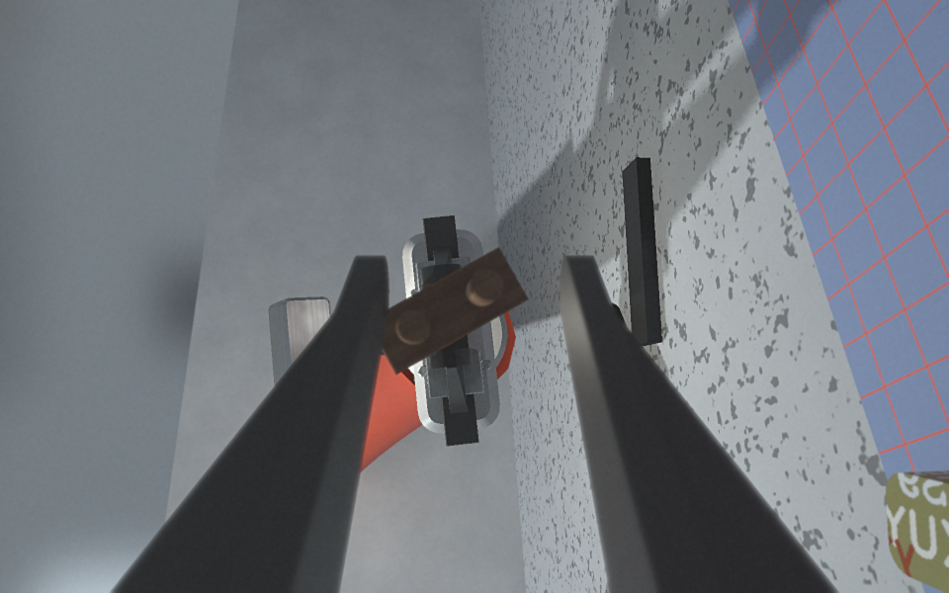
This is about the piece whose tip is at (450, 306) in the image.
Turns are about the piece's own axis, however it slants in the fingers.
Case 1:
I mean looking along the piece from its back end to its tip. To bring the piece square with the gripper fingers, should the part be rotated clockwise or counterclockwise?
counterclockwise
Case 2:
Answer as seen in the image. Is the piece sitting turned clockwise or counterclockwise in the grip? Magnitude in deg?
23° counterclockwise
